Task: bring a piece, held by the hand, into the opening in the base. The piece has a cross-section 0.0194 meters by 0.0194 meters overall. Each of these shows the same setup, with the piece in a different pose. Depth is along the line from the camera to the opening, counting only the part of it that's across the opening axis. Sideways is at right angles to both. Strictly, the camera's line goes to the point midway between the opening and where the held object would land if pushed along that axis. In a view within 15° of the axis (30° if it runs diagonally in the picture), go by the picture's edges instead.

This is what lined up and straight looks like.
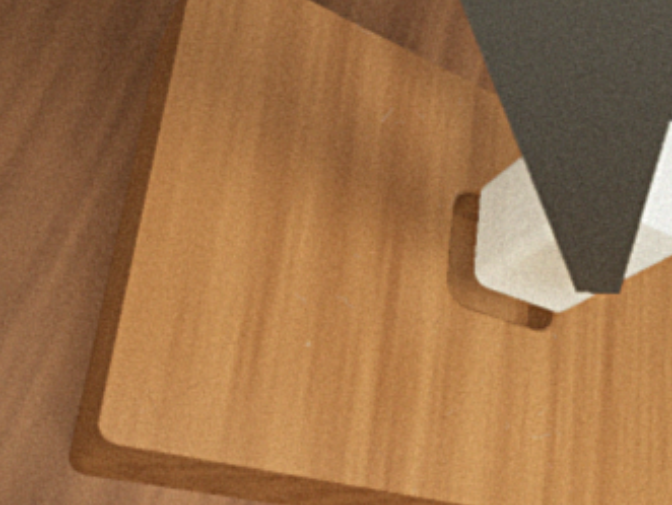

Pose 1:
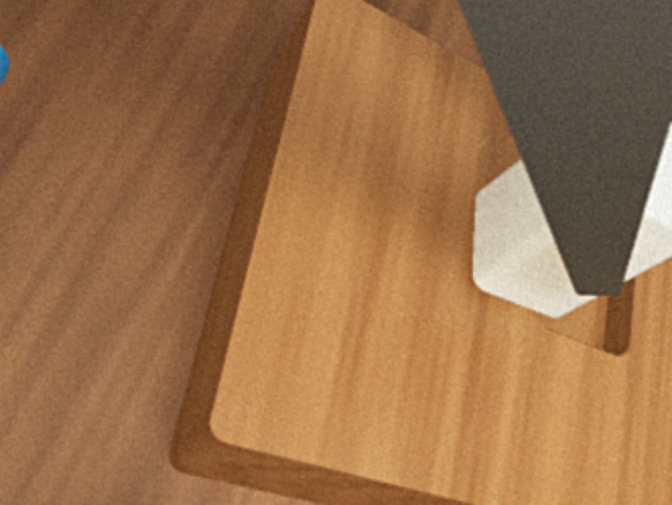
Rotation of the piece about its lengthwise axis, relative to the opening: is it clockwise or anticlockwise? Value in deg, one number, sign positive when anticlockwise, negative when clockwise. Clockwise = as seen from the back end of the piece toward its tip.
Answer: 4
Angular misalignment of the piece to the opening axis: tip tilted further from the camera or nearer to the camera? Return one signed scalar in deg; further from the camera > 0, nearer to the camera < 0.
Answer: -6
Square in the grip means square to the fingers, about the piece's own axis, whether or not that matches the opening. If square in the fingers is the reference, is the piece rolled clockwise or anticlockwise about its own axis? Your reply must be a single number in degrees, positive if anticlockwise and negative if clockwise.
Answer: 0
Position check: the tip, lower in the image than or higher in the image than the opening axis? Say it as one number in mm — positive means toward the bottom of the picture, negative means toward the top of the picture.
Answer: -11

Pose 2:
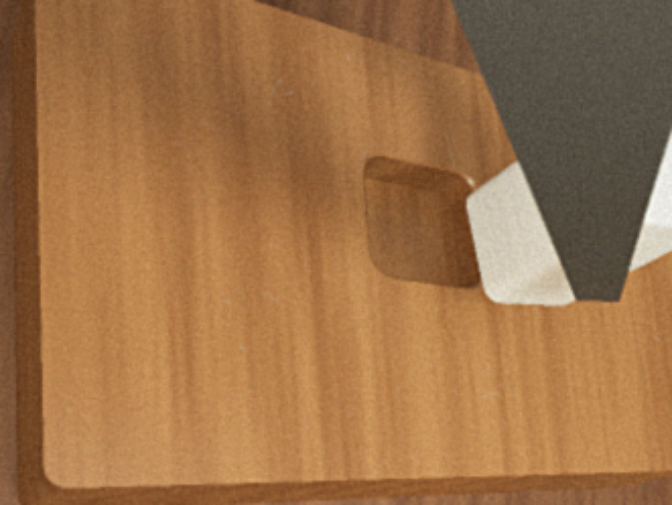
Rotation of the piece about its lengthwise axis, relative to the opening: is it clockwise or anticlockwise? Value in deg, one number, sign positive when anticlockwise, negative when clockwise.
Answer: 6
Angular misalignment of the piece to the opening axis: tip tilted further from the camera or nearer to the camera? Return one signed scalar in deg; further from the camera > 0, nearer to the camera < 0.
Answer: -4
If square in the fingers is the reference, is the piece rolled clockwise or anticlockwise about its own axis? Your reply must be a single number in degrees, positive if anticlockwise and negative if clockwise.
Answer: 17
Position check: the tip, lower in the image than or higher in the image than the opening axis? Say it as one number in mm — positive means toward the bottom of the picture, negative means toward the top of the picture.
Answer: 13

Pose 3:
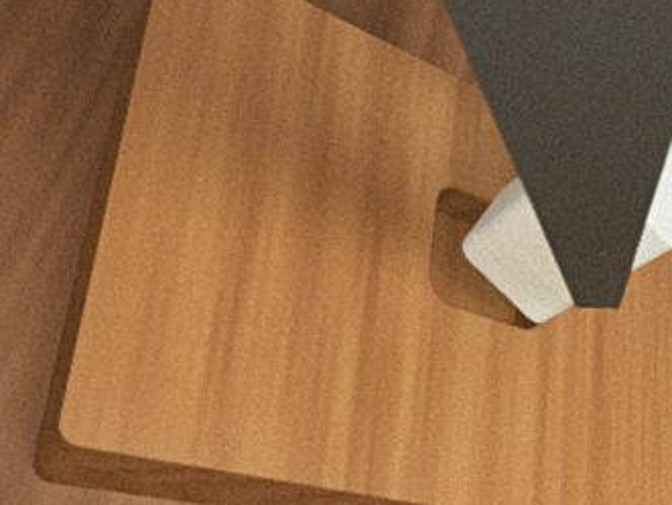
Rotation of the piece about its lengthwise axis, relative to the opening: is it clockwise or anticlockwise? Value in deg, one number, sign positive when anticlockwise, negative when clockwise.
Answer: -28
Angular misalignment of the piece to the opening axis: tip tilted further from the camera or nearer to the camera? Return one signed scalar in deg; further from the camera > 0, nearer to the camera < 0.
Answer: -2
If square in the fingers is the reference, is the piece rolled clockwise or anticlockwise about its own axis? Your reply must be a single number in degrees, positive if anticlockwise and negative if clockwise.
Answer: -28
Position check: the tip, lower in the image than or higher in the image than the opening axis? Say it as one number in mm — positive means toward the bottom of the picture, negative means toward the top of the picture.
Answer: 3

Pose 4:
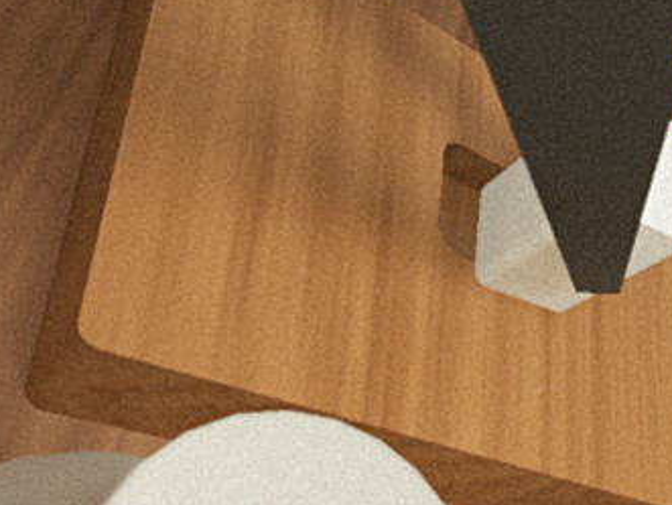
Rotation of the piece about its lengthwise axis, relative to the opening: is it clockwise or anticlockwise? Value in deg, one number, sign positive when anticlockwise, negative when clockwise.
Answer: 1
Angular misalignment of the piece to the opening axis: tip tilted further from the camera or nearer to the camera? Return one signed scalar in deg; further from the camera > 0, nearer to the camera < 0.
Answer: 8
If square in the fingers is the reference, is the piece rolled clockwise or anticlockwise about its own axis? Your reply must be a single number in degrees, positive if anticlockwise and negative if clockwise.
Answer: 0
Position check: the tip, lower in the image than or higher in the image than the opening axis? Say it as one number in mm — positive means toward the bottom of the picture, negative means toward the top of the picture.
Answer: 8

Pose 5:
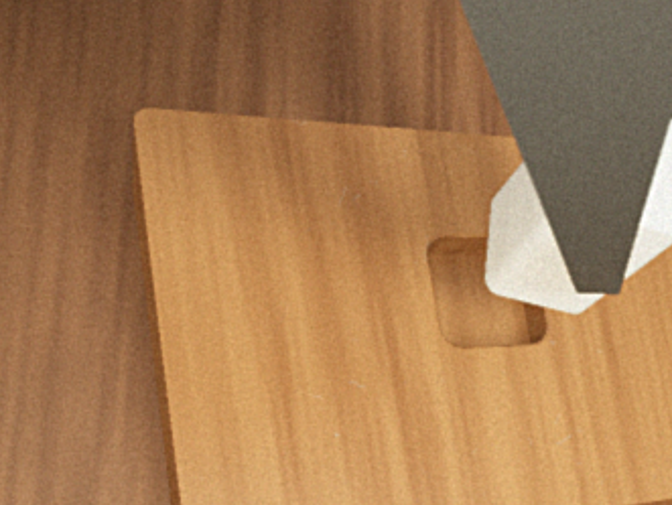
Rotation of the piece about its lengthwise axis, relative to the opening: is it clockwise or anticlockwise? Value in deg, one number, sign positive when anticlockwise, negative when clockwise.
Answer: -15
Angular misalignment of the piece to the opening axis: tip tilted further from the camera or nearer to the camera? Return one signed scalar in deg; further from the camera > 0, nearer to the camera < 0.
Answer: 0
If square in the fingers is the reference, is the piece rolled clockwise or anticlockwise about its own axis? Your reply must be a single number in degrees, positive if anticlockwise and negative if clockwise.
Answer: 0

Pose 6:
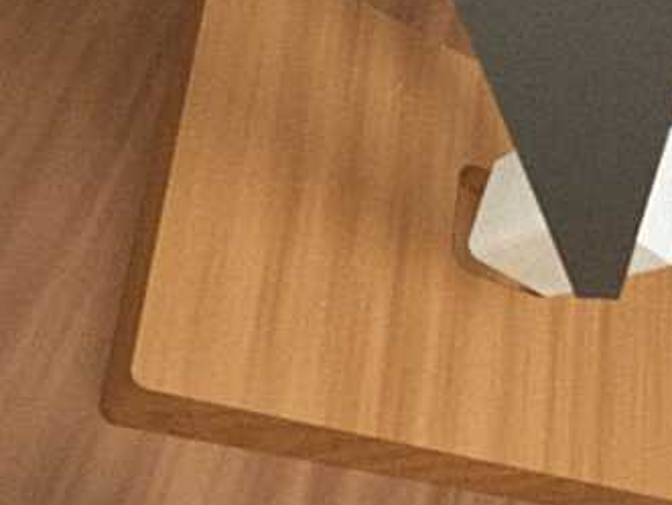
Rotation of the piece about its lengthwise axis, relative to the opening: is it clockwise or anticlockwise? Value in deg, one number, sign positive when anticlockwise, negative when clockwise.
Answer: -8
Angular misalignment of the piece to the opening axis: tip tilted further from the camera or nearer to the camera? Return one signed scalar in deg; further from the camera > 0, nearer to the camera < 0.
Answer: 7
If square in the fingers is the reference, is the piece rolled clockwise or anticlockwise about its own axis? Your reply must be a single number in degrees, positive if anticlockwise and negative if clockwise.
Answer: -8
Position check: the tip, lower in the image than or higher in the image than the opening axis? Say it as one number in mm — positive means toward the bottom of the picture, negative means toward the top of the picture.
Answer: 2

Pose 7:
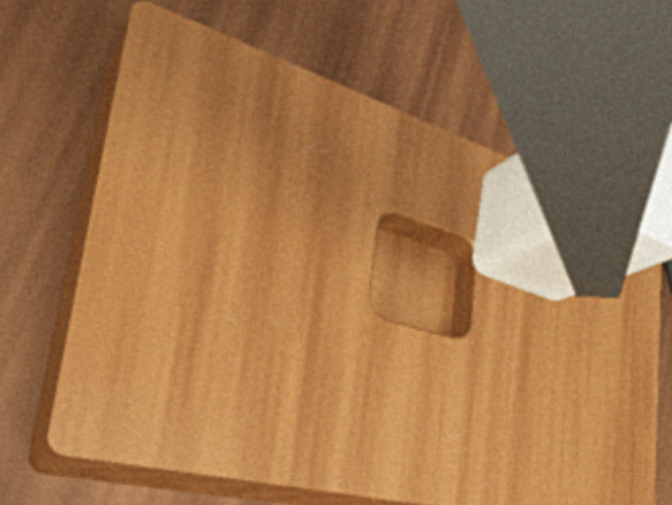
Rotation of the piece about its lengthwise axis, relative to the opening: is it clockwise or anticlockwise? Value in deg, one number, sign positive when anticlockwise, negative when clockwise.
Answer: -2
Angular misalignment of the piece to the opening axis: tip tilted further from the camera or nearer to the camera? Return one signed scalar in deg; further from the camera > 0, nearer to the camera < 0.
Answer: 2
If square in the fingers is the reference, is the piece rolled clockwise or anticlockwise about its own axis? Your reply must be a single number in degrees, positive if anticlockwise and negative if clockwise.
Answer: 0
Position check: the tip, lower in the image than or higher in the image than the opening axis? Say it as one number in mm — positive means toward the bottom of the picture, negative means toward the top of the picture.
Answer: 3
